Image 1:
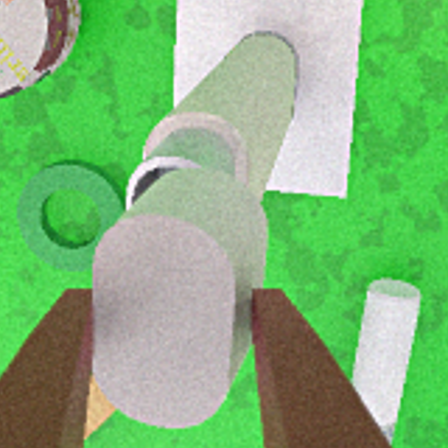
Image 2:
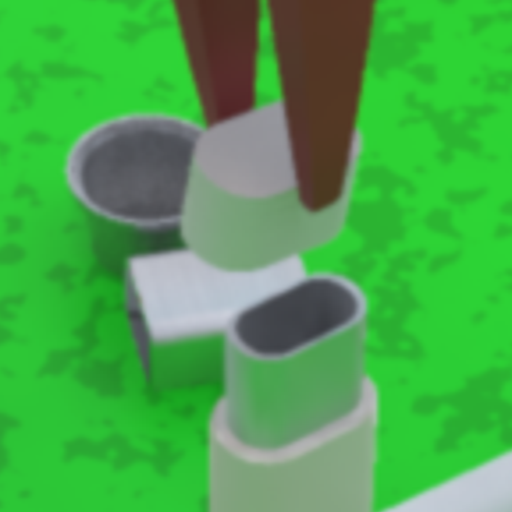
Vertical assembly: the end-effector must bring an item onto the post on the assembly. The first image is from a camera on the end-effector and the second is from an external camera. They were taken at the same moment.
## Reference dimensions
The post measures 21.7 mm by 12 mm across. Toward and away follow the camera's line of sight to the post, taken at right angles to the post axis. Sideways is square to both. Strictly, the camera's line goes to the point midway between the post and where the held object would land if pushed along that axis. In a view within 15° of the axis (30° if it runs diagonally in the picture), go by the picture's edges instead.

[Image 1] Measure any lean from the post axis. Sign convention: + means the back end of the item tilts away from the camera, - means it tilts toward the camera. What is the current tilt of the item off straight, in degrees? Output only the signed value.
+7

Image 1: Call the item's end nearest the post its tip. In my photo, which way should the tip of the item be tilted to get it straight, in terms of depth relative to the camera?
Away from the camera

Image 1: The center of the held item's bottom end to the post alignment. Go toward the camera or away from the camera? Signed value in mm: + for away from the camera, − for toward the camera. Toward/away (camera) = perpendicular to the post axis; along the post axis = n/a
4.1

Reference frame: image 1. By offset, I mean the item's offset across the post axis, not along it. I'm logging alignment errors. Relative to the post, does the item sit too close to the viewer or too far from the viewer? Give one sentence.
It sits too close to the viewer.

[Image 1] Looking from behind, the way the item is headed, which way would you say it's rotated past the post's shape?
Clockwise.

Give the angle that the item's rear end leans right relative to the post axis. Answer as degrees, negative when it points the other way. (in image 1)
-4

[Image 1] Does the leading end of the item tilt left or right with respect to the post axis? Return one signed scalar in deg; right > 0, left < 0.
4

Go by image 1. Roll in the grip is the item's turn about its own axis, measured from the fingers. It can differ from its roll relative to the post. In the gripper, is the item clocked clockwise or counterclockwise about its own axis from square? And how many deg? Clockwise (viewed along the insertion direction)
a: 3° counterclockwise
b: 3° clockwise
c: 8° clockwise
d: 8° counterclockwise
b

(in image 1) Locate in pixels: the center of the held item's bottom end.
[201, 267]

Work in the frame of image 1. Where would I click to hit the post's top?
[169, 236]

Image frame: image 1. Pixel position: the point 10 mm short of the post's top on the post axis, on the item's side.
[154, 261]

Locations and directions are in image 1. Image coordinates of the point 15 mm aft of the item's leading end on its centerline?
[161, 324]

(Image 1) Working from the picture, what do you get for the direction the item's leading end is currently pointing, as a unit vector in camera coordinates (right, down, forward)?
[0.30, -0.35, 0.89]

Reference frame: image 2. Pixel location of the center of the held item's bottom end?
[262, 223]

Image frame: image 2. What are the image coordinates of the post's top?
[296, 316]

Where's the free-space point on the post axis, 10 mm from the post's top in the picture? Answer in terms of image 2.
[298, 266]

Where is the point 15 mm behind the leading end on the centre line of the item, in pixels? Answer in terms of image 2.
[277, 149]

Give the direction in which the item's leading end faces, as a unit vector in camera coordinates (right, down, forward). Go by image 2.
[-0.09, 0.72, 0.68]

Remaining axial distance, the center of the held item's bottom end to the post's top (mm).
14.5 mm

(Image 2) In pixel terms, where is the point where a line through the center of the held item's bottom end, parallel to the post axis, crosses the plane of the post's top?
[261, 295]

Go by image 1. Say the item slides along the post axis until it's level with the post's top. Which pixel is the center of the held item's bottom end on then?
[218, 230]

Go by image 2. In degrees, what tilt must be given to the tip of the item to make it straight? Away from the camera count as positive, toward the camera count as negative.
-2°

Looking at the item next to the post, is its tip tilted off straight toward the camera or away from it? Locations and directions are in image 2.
Its tip is tilted off away from the camera.

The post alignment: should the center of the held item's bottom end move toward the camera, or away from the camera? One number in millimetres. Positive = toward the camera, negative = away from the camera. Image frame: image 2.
4.2

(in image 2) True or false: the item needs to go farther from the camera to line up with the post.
False
